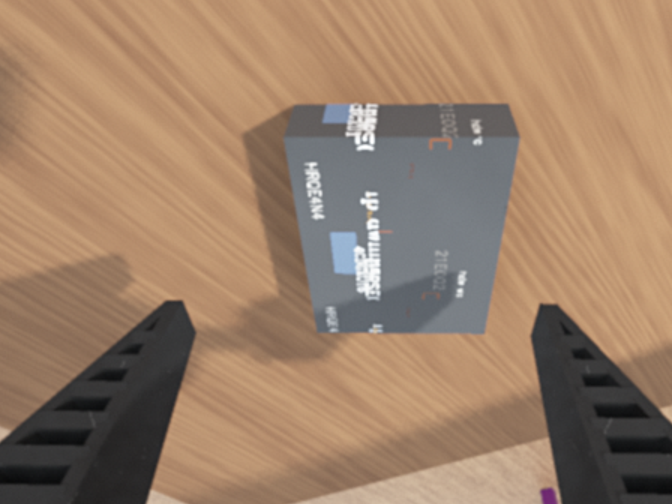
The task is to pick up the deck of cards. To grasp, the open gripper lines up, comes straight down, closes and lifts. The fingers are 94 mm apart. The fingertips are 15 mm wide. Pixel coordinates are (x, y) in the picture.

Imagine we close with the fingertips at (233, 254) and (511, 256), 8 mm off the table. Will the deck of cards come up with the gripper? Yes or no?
Yes
